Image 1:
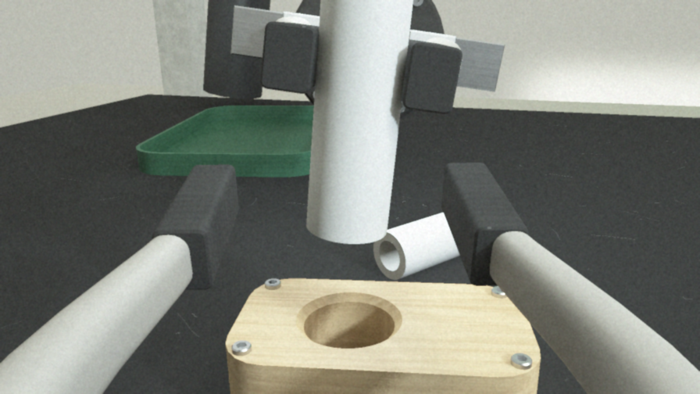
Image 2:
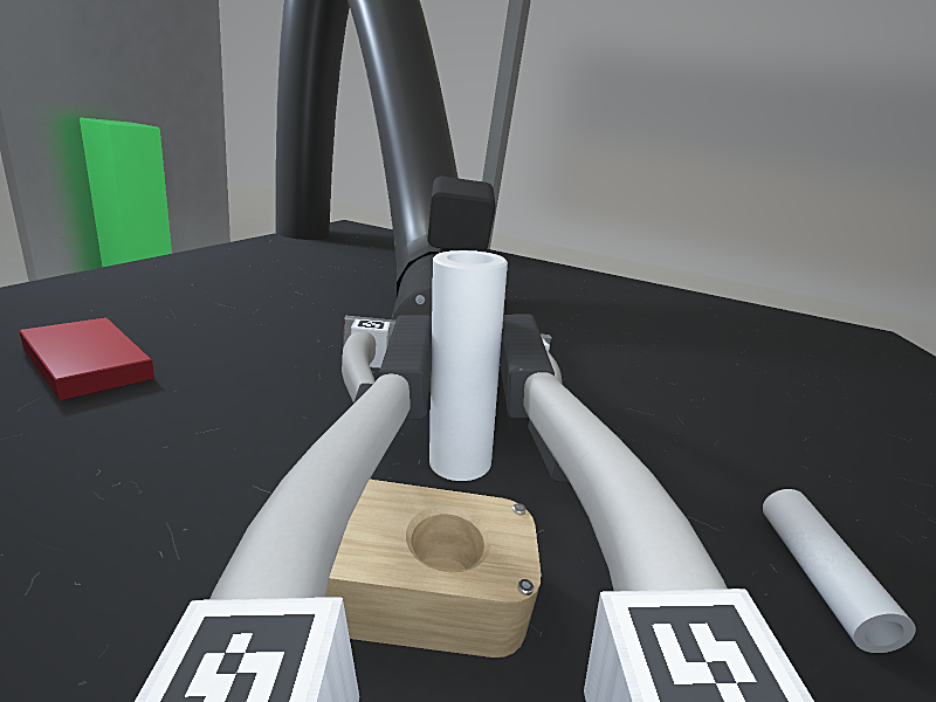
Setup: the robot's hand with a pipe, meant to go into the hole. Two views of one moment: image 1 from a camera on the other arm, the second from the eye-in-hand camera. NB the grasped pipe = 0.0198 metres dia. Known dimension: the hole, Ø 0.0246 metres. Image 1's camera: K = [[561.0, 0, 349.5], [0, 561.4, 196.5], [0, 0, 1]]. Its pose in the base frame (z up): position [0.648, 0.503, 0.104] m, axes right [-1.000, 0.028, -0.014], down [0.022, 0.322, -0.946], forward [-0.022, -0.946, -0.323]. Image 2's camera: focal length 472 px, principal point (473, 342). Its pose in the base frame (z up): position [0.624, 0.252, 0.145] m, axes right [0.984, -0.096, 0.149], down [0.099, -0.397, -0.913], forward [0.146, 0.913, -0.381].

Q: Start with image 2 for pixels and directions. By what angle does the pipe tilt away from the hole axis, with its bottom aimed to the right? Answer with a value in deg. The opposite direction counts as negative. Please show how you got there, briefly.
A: Bottom at (460, 460)
50 mm back along its center line: (467, 312)
If it were straight, that would be at (485, 313)
The difference has a component of 17.5 px to the left
At about 3.6 px/mm, that's 17.5 / 3.6 = 4.9 mm
Its top leans asin(4.9 / 50) = 6° that way, so its bottom points to the right
Answer: 6

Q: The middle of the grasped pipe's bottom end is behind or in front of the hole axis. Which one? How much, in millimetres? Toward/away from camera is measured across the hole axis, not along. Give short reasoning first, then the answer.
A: Image 2: bottom at (460, 460), hole at (448, 536)
Image 1: bottom at (346, 227), hole at (349, 318)
Let g be the gap along the axis, d the offset away from image 2's camera, and s the offset to the right in image 2
s ≈ -0.4 mm
In image 2 it looks 22.7 mm out along the axis: 0.71 g + 0.71 d = 22.7
In image 1 it looks 21.8 mm out along the axis: 0.86 g - 0.51 d + 0.08 s = 21.8
Solving: g = 27.8 mm, d = 4.1 mm
Answer: behind, 4.1 mm

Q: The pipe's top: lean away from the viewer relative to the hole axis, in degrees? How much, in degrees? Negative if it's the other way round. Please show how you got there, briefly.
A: If it were straight, the pipe would be seen about 54° from end-on
It's seen about 53° from end-on
Its top leans 54 - 53 = 1° toward the viewer, so its bottom points away from the viewer
Answer: -1
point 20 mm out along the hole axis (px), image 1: (347, 249)
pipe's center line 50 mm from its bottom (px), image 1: (365, 14)
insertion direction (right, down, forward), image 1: [0.01, 0.95, 0.32]
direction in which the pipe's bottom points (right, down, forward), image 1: [-0.08, 0.94, 0.32]
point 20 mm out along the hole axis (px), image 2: (456, 488)
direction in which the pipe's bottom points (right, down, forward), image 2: [-0.05, 0.92, 0.39]
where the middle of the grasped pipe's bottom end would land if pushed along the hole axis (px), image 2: (449, 527)
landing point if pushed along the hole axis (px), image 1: (348, 326)
